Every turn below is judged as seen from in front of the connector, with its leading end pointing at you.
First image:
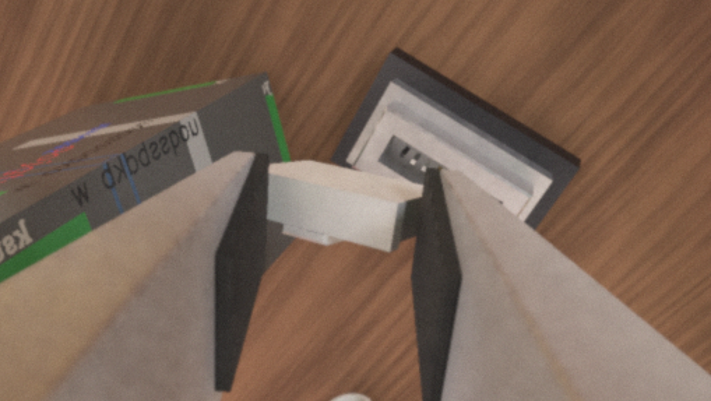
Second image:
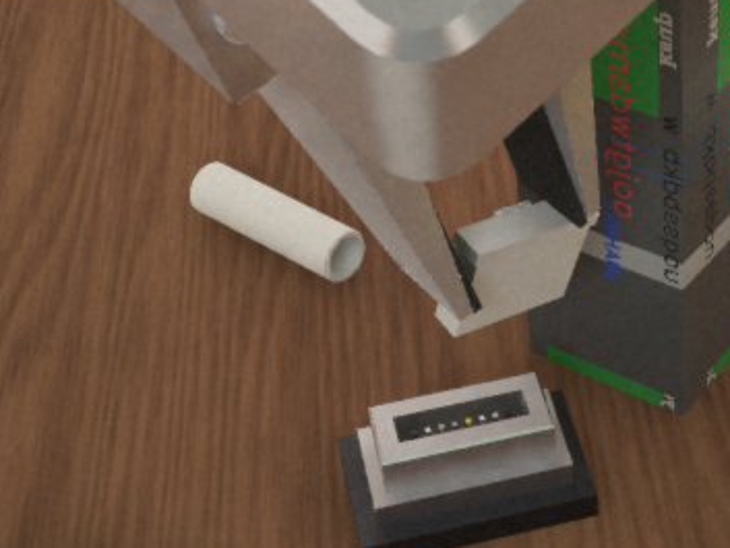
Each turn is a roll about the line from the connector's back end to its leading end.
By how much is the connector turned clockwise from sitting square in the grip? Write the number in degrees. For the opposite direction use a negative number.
-4
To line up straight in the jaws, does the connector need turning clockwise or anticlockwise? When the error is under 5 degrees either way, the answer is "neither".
neither
